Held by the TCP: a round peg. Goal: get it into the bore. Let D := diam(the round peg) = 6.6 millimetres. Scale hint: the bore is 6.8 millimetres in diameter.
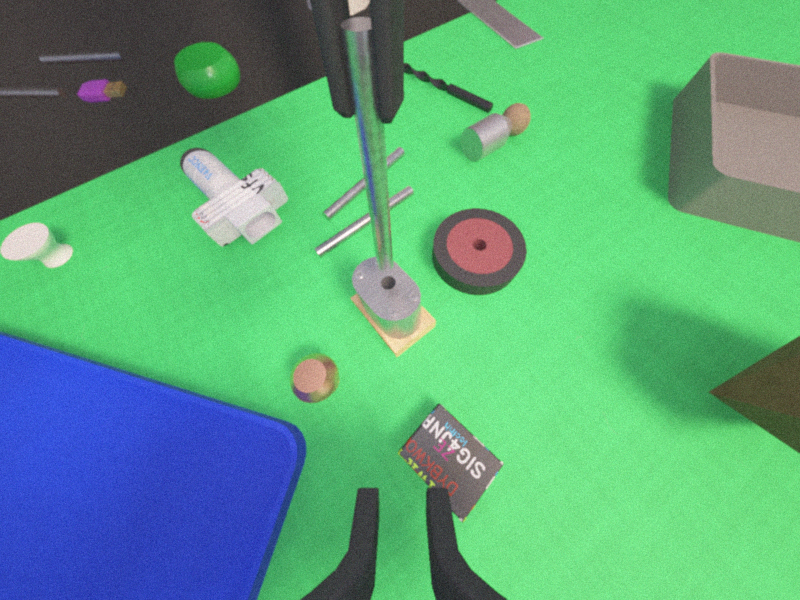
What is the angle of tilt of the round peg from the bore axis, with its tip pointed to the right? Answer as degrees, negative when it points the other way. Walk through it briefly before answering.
Tip at (385, 265)
50 mm back along its center line: (372, 142)
If it were straight, that would be at (358, 149)
The difference has a component of 15.5 px to the right
At about 4.13 px/mm, that's 15.5 / 4.13 = 3.8 mm
Its rear end leans asin(3.8 / 50) = 4° that way, so its tip points to the left
Final answer: -4

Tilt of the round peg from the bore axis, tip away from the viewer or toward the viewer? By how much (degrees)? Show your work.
If it were straight, the round peg would be seen about 34° from end-on
It's seen about 37° from end-on
Its rear end leans 37 - 34 = 3° away from the viewer, so its tip points toward the viewer
Final answer: Toward, 3°

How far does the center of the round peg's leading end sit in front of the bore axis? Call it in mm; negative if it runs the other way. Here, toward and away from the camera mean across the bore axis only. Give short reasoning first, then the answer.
Tip at (385, 265), bore at (388, 282)
Gap along the axis ≈ 11.6 mm
Pushed straight in, it lands at (388, 279)
Its miss has a component of 2.8 px away from the viewer
Scale that way ≈ 1.96 px/mm
Offset = 2.8 / 1.96 = 1.4 mm
Final answer: -1.4

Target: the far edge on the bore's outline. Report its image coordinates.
(386, 276)

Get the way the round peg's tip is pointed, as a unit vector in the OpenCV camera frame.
[0.02, 0.49, 0.87]

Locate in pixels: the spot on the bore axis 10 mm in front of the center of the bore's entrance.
(385, 270)
